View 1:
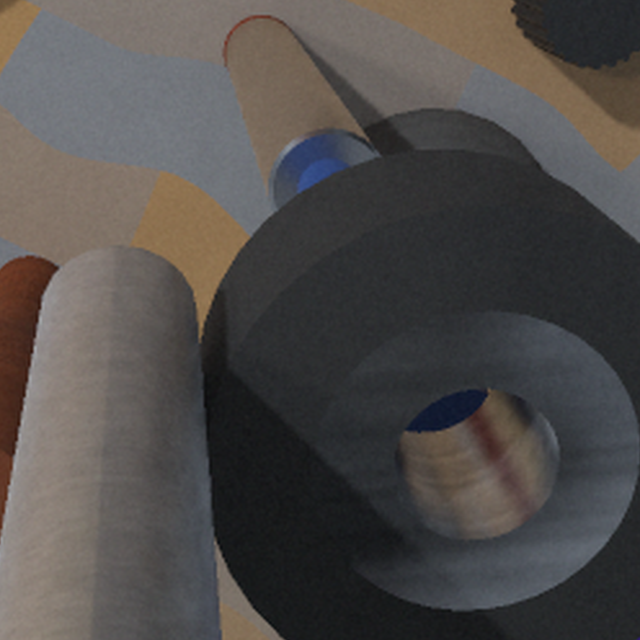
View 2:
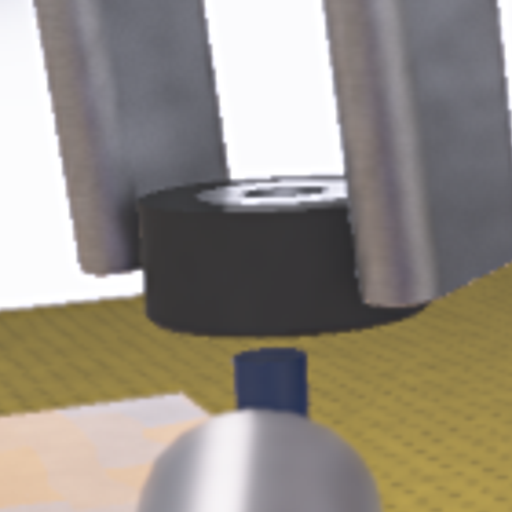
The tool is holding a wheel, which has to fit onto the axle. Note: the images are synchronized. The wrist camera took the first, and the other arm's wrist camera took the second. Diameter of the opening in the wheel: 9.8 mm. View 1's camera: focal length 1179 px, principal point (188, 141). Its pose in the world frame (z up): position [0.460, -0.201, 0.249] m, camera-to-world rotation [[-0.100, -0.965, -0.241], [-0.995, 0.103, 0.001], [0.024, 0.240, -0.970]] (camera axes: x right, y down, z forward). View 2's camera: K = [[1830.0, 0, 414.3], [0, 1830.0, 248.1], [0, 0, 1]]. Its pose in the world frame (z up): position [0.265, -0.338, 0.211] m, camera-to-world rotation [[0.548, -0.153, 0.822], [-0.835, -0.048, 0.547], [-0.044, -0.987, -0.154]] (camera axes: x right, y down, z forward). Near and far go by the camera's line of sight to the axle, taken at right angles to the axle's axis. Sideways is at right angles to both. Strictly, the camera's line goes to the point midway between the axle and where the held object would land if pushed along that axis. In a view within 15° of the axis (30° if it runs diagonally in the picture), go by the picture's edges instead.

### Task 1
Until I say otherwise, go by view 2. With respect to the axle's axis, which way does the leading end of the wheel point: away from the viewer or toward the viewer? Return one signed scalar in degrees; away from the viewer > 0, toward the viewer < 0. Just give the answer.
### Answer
0
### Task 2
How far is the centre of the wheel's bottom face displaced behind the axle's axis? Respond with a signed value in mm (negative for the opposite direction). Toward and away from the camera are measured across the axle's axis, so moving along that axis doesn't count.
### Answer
7
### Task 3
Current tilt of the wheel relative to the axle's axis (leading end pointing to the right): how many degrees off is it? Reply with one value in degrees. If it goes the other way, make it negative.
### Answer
0
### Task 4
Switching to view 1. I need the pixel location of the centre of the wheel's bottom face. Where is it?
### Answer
(426, 368)
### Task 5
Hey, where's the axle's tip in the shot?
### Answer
(452, 434)
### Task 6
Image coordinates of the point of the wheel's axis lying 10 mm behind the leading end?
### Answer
(462, 438)
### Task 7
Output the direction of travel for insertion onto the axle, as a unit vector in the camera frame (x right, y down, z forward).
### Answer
[-0.02, -0.24, 0.97]
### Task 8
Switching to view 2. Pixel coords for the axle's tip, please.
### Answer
(269, 355)
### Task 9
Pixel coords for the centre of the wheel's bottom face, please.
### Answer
(290, 310)
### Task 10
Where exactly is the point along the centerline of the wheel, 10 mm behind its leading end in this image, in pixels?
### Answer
(285, 221)
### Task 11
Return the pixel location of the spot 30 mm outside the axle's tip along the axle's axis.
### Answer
(253, 74)
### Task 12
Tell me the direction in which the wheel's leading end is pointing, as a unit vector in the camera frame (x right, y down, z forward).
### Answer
[0.04, 0.99, 0.15]
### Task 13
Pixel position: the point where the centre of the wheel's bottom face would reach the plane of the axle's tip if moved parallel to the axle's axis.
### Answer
(292, 340)
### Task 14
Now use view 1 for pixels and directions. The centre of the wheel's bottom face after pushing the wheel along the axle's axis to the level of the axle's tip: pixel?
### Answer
(416, 348)
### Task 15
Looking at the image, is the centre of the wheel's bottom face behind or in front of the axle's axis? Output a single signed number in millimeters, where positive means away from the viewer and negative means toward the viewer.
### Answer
-7
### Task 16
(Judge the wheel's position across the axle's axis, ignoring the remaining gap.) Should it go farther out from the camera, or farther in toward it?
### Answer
Farther out from the camera, 7 mm.
